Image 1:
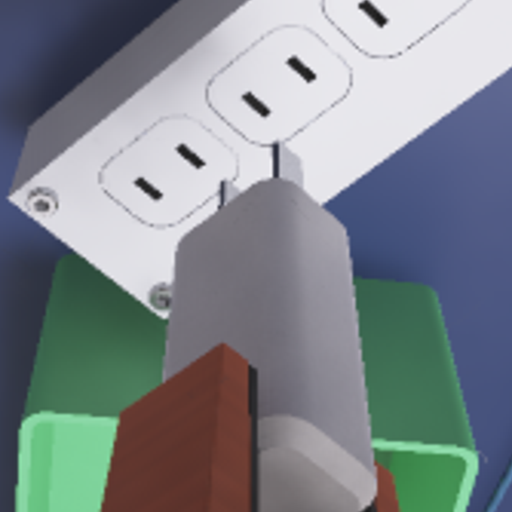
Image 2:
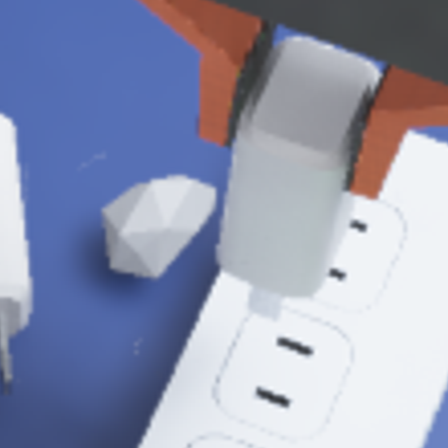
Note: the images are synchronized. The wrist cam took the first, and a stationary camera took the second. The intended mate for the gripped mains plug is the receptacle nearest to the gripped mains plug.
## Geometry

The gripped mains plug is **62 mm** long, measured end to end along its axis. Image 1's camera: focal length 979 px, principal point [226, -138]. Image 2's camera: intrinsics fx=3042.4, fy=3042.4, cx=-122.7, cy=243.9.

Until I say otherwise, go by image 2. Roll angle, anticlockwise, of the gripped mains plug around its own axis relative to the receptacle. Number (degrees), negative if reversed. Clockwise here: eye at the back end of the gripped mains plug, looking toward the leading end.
0
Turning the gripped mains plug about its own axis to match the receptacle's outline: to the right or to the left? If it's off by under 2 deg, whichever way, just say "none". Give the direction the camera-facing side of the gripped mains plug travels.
none
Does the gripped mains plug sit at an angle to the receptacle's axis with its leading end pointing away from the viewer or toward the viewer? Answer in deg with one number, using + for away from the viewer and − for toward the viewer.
1
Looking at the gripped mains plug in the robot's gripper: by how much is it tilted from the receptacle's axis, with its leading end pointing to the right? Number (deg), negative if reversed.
1
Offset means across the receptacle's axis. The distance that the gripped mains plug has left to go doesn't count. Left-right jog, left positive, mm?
-5.4 mm
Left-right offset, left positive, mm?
5.4 mm
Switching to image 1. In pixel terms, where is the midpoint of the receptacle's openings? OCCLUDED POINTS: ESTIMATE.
[278, 87]
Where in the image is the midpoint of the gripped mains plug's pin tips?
[260, 169]
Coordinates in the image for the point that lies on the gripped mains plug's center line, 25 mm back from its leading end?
[261, 277]
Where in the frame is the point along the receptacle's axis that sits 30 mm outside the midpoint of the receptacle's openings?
[286, 186]
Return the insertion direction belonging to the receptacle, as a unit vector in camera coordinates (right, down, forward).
[0.00, -0.38, 0.93]
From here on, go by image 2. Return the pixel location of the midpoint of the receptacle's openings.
[284, 372]
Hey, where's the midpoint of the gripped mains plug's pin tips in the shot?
[274, 288]
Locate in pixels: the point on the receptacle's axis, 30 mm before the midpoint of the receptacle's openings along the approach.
[304, 290]
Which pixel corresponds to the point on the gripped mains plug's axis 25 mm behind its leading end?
[289, 214]
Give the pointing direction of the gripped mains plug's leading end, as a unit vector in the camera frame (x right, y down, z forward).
[0.01, 0.54, 0.84]
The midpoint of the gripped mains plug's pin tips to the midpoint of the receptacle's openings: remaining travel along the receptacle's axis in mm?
29.2 mm
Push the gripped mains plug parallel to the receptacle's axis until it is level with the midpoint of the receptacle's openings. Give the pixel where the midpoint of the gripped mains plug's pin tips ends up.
[256, 367]
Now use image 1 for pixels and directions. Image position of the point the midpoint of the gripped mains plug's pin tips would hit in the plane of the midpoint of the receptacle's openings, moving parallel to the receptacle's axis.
[256, 75]
